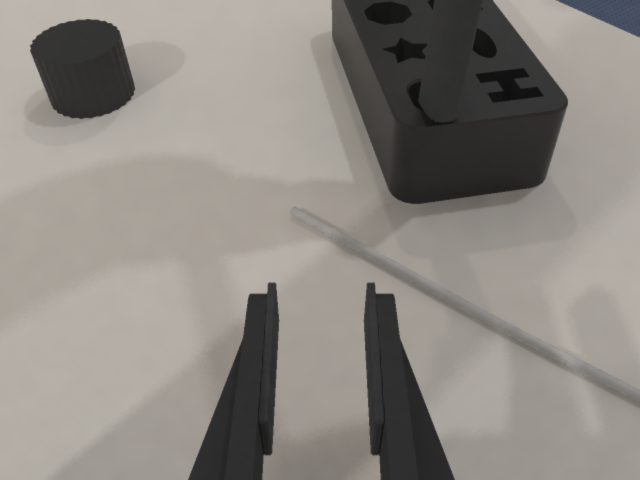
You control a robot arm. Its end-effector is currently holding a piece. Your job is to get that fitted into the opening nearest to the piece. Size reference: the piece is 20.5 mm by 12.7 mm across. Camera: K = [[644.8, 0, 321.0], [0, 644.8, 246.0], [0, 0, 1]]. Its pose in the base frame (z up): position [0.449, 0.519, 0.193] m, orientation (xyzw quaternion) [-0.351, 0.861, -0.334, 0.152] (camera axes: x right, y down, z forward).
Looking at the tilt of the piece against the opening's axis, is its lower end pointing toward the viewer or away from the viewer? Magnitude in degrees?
1.1 degrees toward
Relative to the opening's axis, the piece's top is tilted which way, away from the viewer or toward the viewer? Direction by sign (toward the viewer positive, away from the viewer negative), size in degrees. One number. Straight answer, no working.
-1.1
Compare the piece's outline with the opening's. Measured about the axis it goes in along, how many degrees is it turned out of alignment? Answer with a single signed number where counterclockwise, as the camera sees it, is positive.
+5.7 degrees
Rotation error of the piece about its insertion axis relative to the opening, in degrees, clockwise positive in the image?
-5.7
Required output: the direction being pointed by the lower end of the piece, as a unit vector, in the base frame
[0.03, 0.05, -1.00]
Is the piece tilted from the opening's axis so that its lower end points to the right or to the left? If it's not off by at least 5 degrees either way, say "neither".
neither
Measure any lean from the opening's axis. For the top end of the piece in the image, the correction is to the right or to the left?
left
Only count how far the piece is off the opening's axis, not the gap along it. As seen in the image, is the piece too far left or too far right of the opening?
Too far right
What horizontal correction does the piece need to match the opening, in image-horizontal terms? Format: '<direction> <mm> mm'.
left 3.6 mm
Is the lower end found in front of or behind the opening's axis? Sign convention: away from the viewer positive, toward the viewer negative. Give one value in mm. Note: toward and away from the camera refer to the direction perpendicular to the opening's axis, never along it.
-10.4
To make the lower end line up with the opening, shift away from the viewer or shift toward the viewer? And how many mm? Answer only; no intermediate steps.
10.4 mm away
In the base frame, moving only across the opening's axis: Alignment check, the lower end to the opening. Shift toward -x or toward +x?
+x
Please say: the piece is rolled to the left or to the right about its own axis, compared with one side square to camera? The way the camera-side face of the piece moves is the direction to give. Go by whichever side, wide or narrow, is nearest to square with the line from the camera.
Right
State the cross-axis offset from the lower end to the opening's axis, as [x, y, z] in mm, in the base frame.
[8.9, -6.5, 0.0]
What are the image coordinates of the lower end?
[437, 109]
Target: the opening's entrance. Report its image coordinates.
[430, 94]
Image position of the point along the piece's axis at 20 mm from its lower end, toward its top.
[445, 64]
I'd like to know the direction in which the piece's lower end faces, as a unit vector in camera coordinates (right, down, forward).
[-0.03, 0.69, 0.72]
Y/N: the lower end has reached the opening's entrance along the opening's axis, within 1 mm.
Yes
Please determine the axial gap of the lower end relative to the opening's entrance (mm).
0.5
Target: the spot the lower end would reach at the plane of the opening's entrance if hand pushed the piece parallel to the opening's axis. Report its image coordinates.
[437, 110]
